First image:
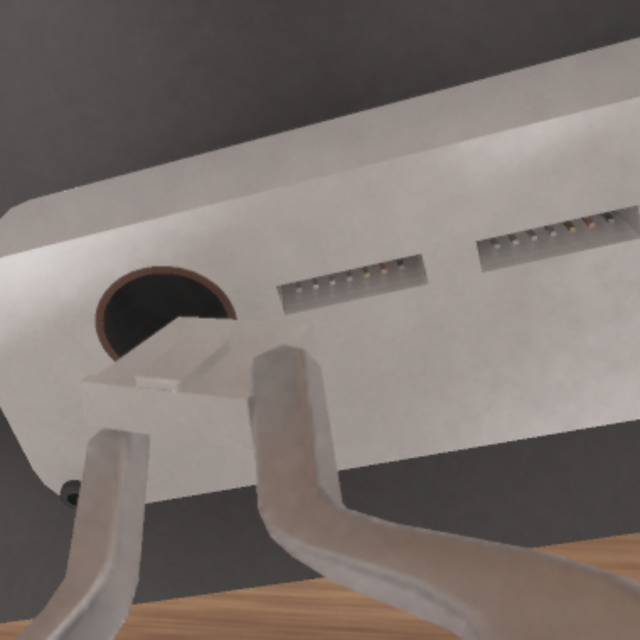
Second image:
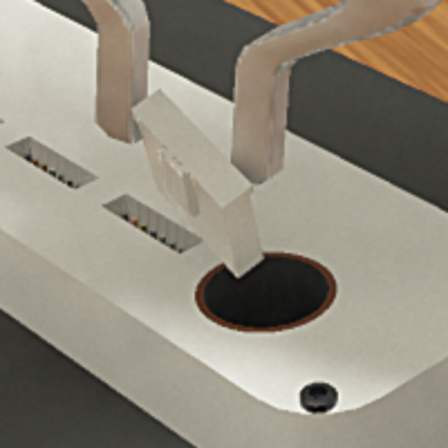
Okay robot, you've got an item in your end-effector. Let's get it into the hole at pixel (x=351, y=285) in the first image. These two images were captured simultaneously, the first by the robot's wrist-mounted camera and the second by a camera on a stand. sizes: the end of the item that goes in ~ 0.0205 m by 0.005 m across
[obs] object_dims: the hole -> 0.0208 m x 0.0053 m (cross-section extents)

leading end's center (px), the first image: (245, 336)
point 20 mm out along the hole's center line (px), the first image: (379, 383)
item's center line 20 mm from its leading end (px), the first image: (177, 398)
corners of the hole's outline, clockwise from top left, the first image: (275, 286), (421, 253), (428, 284), (285, 315)
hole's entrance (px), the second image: (152, 222)
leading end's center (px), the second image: (209, 224)
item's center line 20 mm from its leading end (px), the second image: (193, 160)
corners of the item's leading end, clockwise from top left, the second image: (157, 190), (182, 172), (263, 259), (238, 279)
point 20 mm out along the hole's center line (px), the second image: (141, 115)
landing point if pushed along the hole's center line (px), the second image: (213, 261)
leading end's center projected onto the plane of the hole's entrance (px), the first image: (244, 307)
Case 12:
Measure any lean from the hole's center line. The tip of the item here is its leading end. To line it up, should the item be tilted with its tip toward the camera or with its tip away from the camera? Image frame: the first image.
Tilt it 20° with its tip toward the camera.
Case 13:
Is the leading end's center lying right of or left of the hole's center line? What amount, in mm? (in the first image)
left, 16 mm
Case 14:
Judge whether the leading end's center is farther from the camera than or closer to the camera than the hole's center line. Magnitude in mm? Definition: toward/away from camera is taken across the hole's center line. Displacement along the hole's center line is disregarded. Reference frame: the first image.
farther, 2 mm
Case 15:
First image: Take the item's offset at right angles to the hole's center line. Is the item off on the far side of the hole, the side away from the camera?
Yes
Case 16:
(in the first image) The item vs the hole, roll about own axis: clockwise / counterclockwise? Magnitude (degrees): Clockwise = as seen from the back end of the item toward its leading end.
clockwise, 4 degrees
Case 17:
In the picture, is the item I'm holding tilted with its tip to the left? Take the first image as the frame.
No
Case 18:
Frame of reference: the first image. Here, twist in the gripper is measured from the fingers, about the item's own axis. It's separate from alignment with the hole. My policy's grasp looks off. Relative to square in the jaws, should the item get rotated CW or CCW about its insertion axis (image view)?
CCW
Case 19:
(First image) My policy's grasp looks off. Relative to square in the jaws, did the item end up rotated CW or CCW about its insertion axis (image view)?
CW
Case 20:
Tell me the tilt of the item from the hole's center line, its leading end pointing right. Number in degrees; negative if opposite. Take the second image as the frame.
+5
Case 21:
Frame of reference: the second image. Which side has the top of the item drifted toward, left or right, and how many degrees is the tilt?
Left, 5°
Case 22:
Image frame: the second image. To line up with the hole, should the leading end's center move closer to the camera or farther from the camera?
farther
